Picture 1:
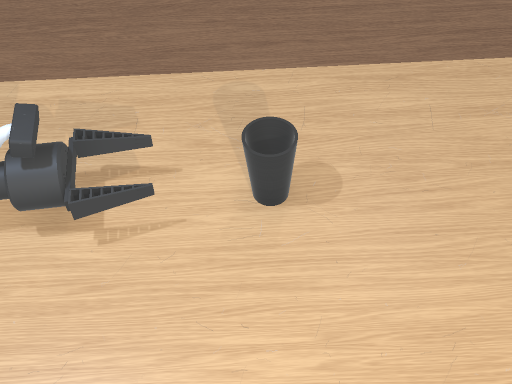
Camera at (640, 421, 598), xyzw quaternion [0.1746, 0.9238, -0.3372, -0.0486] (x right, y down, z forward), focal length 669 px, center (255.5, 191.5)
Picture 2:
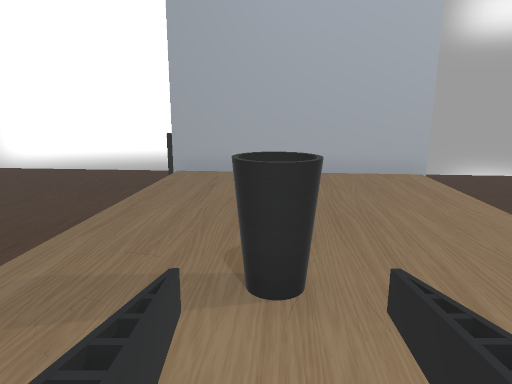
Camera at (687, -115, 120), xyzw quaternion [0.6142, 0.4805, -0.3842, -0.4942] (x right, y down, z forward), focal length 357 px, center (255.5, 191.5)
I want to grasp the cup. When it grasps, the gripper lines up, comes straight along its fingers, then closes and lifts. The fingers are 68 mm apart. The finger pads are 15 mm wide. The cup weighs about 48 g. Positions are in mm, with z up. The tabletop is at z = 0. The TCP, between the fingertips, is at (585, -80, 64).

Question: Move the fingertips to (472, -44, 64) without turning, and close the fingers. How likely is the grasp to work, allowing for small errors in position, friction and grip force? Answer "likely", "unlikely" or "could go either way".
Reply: could go either way

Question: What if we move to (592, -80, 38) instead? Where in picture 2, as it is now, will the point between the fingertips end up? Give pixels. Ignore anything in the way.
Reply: (289, 373)

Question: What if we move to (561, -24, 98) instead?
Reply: (395, 168)

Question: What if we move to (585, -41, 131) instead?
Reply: (405, 77)

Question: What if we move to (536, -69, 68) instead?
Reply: (271, 228)

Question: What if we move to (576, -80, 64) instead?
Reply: (276, 277)

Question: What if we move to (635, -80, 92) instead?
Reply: (378, 277)

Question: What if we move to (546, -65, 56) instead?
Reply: (287, 261)

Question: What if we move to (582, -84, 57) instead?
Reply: (267, 304)
